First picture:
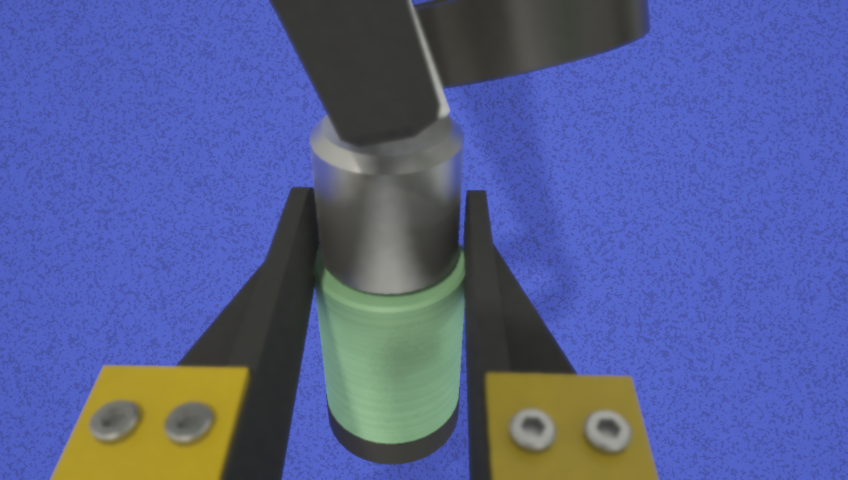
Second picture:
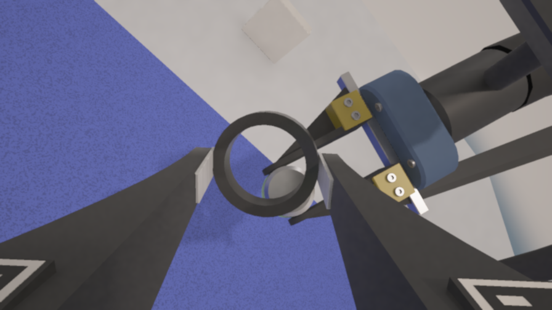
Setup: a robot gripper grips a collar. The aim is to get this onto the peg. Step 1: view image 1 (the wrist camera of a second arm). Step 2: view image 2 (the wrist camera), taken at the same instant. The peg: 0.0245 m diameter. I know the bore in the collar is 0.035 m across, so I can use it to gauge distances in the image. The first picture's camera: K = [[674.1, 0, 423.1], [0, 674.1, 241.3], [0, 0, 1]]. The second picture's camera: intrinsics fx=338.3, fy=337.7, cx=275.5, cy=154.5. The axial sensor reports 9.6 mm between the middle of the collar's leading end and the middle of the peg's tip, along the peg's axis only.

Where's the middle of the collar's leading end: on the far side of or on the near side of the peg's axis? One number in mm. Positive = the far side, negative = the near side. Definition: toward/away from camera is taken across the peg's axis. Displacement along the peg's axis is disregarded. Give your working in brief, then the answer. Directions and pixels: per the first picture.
Leading end at (493, 58), peg at (386, 123)
Gap along the axis ≈ 9.6 mm
Pushed straight on, it lands at (488, 116)
Its miss has a component of 9.9 px to the far side
Scale that way ≈ 2.85 px/mm
Offset = 9.9 / 2.85 = 3.5 mm
So: 3.5
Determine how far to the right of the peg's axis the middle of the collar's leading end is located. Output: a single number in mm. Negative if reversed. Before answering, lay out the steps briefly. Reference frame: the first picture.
Leading end at (493, 58), peg at (386, 123)
Gap along the axis ≈ 9.6 mm
Pushed straight on, it lands at (488, 116)
Its miss has a component of 101.9 px right
Scale that way ≈ 6.28 px/mm
Offset = 101.9 / 6.28 = 16.2 mm
So: 16.2
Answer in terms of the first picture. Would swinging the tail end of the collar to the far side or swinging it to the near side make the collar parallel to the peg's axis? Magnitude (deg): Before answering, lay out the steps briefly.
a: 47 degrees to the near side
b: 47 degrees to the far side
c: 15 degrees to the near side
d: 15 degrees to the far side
If it were straight, the collar would be seen about 69° from end-on
It's seen about 84° from end-on
Its tail end leans 84 - 69 = 15° to the far side, so its leading end points to the near side
So: c
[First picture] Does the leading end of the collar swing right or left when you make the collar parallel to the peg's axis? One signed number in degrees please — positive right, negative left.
-13
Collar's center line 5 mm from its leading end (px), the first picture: (487, 25)
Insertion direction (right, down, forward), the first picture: [-0.01, 0.80, 0.60]
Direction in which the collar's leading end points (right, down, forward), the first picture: [0.20, 0.92, 0.34]
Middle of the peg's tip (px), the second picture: (289, 190)
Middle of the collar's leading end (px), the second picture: (267, 161)
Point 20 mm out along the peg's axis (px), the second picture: (292, 189)
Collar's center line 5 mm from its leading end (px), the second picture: (266, 163)
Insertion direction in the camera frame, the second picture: [-0.02, 0.14, 0.99]
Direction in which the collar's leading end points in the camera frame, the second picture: [0.12, -0.19, 0.97]
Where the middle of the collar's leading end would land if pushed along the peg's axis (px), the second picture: (267, 163)
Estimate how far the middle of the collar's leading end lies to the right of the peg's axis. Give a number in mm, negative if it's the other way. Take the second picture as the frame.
-10.5
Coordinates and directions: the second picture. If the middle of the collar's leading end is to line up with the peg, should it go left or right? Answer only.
Right
